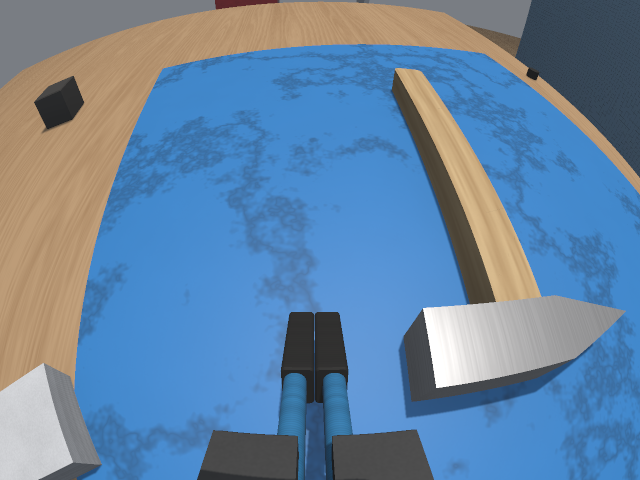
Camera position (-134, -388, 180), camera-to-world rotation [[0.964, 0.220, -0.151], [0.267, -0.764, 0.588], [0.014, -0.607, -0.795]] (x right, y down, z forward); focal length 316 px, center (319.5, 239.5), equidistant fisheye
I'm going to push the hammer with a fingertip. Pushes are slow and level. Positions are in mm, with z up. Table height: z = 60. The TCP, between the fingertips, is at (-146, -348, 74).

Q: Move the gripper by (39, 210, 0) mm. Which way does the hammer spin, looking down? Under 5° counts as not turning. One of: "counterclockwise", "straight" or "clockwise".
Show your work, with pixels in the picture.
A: The push goes from (314, 327) to (431, 92).
In the picture, it goes mostly up.
The center of mass is at (506, 312).
The push's line passes left of the center of mass.
Pushing up, left of the center of mass, turns it clockwise.
Answer: clockwise

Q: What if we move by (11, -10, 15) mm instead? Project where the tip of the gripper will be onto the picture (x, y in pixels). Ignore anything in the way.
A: (340, 348)

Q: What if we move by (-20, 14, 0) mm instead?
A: (275, 280)

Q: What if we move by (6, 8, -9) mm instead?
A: (335, 322)
